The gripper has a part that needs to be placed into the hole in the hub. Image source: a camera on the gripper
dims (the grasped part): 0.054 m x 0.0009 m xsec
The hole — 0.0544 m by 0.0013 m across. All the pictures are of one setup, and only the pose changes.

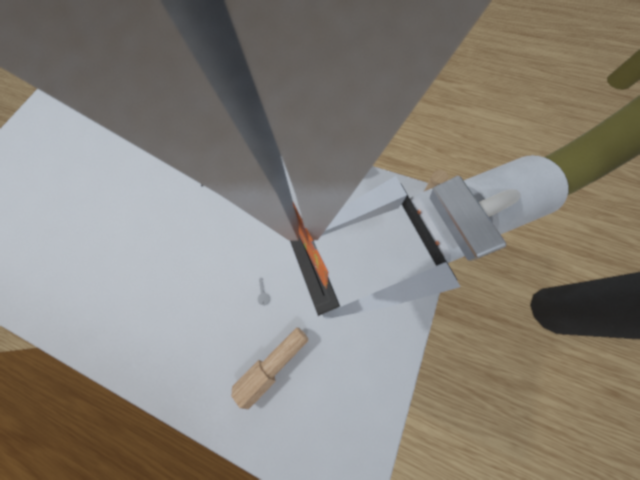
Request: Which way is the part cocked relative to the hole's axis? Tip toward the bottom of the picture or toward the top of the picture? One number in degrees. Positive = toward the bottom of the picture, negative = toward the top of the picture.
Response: -3
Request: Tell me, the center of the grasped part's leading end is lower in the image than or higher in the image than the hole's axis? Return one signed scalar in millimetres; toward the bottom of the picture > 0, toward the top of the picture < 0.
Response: -2
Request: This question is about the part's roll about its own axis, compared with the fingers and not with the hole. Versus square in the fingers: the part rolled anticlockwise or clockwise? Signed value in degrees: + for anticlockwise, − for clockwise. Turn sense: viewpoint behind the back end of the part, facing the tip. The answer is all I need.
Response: +26
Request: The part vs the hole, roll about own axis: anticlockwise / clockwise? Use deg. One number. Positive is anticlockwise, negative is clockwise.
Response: +4
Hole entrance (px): [312, 265]
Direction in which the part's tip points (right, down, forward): [0.02, 0.28, 0.96]

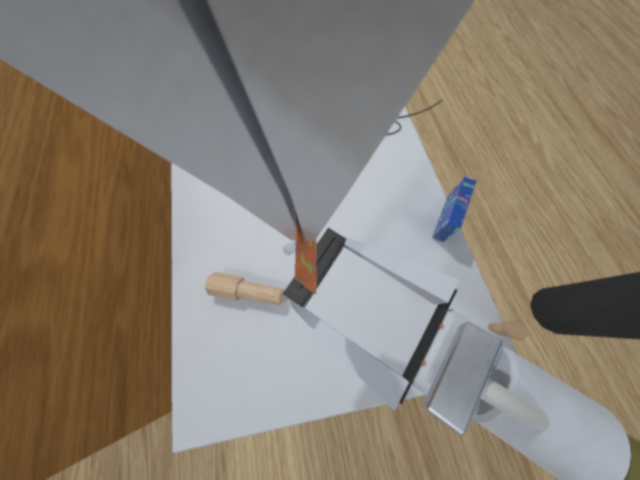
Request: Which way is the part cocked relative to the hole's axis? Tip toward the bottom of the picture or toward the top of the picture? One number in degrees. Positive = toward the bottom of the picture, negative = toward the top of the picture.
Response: +1
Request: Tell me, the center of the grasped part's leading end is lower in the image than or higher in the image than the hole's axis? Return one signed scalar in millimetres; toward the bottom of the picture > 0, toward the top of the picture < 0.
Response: +3
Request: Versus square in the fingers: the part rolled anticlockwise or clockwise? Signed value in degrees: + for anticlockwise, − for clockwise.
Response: 0
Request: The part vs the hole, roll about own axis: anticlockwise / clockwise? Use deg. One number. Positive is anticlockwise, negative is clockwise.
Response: +34
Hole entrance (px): [318, 261]
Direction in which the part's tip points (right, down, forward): [0.08, 0.31, 0.95]

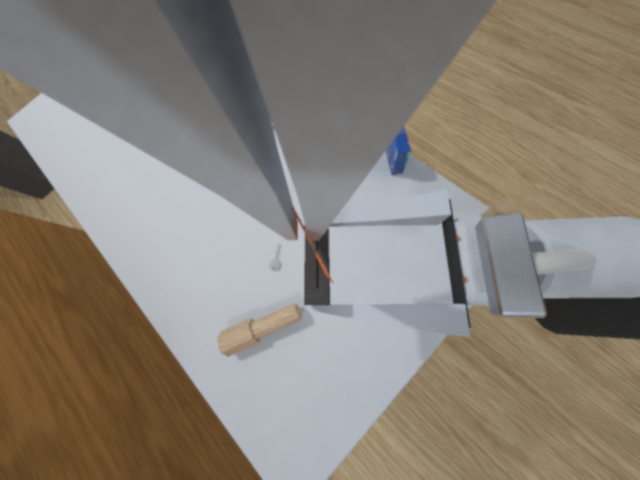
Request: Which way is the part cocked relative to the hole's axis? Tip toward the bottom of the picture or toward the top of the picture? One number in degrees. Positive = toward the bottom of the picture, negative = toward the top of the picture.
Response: -2
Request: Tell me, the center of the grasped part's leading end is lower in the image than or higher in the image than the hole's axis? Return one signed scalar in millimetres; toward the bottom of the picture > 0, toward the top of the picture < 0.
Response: 0
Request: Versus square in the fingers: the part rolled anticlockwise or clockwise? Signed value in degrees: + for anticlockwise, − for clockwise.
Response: +27
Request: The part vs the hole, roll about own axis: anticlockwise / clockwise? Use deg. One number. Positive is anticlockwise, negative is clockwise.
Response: +27
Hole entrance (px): [317, 253]
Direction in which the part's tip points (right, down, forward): [0.08, 0.23, 0.97]

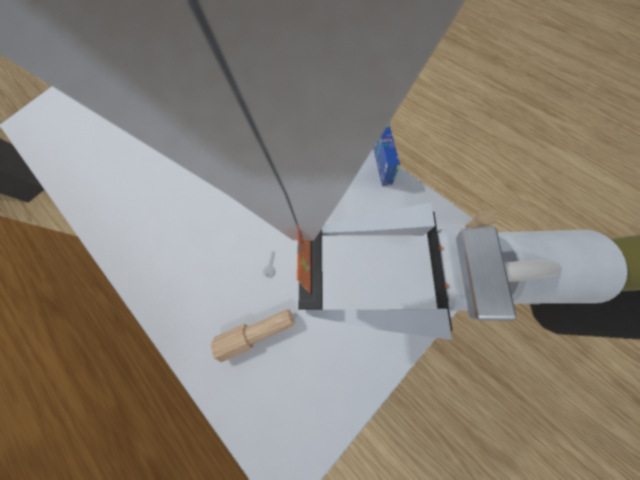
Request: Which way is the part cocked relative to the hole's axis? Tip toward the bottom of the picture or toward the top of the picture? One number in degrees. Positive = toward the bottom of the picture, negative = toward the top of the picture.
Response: 0
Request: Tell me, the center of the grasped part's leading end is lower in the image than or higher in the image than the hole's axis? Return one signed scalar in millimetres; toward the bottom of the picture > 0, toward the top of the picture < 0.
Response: 0
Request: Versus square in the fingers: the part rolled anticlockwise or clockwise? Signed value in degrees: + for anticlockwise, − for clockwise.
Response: 0
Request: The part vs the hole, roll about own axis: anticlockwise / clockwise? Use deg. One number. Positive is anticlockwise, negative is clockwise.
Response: 0
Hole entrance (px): [311, 261]
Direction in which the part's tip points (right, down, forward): [0.02, 0.28, 0.96]

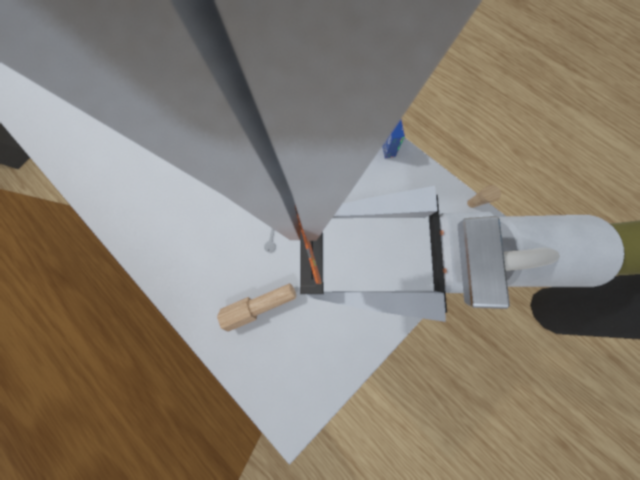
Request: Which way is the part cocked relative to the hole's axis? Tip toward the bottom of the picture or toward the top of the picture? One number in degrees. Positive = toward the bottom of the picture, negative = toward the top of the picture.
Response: +3
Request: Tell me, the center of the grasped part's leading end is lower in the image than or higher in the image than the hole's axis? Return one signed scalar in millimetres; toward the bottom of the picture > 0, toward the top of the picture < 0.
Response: +4
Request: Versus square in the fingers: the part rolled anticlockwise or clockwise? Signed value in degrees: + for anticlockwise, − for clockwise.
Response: +16
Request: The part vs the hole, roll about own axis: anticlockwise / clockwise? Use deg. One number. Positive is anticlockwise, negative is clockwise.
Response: +16
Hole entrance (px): [312, 247]
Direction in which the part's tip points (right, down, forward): [0.02, 0.20, 0.98]

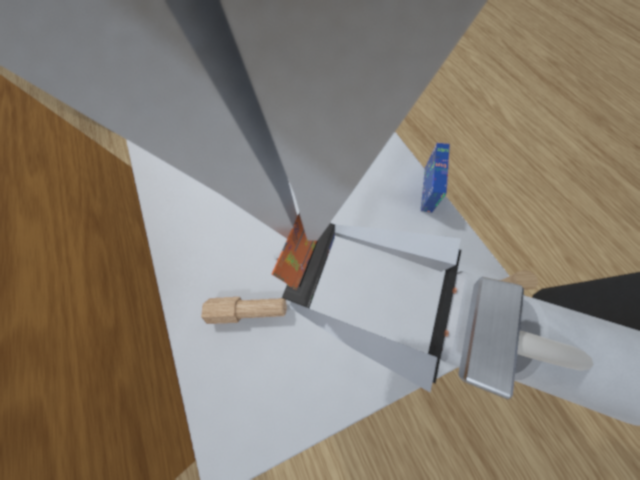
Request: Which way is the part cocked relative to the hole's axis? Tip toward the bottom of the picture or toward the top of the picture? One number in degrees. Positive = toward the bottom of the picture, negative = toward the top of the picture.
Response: -2
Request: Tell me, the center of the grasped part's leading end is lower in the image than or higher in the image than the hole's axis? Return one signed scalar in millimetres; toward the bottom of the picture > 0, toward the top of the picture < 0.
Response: +3
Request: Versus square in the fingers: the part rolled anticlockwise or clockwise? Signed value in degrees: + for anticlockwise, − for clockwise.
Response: -22
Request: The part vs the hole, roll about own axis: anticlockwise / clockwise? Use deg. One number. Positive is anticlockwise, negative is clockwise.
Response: -2
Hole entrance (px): [311, 255]
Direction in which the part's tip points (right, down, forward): [0.02, 0.28, 0.96]

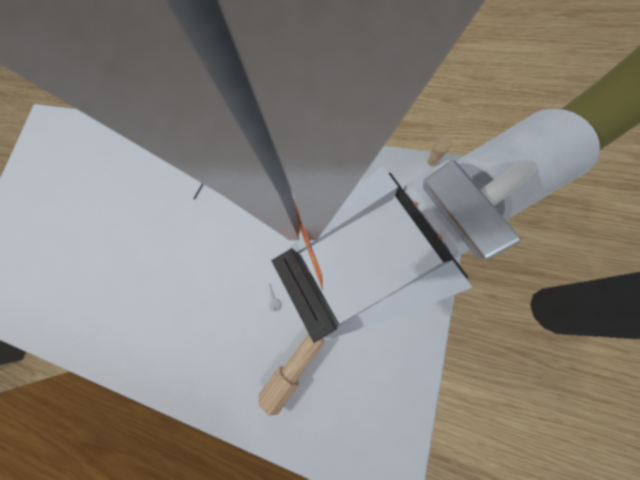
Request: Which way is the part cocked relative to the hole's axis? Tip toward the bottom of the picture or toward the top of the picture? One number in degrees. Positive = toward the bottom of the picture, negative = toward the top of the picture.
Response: +3
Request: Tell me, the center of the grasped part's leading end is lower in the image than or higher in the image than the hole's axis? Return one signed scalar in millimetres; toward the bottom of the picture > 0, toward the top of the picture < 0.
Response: -24
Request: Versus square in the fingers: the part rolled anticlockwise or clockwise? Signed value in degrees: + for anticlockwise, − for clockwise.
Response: +20
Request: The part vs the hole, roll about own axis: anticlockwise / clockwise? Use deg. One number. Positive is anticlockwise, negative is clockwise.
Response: -9
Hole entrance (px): [300, 288]
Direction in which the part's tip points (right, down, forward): [0.02, 0.28, 0.96]

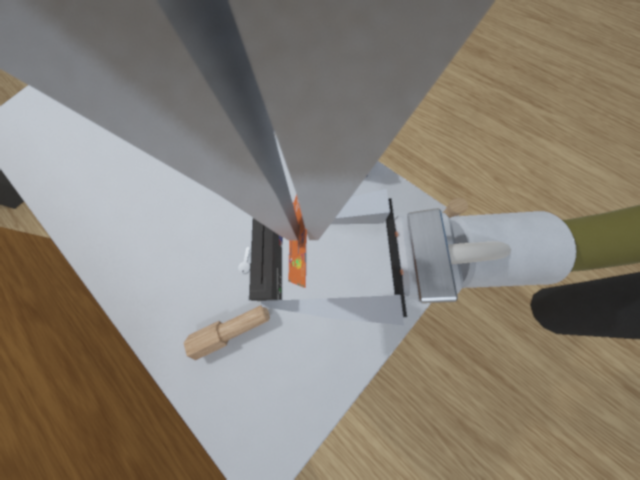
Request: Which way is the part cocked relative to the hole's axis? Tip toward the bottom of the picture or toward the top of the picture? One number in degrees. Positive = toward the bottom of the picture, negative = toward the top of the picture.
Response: -7
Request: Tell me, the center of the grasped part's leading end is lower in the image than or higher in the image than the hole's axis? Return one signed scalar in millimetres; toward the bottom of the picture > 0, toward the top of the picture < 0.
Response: 0
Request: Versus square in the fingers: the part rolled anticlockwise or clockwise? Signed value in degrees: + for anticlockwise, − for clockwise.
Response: -1
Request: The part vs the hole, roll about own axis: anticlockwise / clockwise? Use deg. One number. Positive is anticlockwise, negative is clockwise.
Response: -2
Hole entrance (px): [262, 250]
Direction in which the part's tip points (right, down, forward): [-0.21, 0.15, 0.97]
